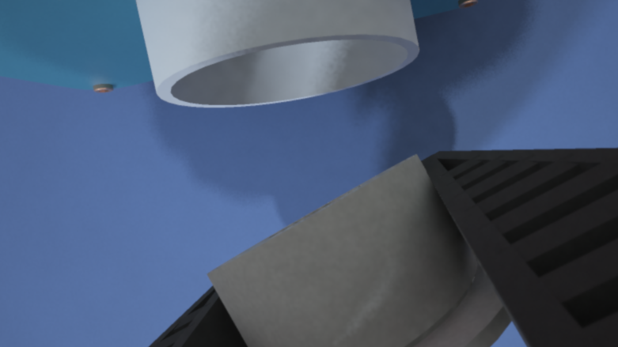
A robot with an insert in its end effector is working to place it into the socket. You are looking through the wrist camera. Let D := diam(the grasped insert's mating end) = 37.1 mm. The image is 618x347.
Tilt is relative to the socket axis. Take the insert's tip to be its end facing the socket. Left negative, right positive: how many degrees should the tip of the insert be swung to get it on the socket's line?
18°
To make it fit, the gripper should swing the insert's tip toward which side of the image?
Right
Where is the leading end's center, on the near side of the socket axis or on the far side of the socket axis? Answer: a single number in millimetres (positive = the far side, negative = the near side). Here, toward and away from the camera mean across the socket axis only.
-3
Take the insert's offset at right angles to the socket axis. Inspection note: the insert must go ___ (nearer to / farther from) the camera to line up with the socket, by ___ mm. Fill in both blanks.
Farther from, 3 mm
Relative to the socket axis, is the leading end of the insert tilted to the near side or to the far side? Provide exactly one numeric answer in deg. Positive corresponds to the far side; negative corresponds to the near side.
5
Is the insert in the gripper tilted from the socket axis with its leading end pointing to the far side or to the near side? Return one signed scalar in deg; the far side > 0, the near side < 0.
5
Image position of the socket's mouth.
(295, 79)
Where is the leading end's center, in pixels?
(315, 211)
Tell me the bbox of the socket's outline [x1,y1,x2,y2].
[171, 39, 406, 105]
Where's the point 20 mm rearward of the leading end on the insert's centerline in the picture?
(377, 318)
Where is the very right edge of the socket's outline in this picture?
(404, 60)
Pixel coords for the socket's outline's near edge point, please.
(289, 45)
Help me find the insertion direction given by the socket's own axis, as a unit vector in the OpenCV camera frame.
[-0.19, -0.98, -0.05]
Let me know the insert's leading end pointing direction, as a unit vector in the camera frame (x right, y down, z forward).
[-0.49, -0.87, 0.00]
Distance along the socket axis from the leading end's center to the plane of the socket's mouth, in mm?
22 mm
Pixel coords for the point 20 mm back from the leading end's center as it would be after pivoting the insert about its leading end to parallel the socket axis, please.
(340, 329)
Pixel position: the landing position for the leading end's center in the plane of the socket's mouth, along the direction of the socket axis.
(288, 75)
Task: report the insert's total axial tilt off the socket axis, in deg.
19°
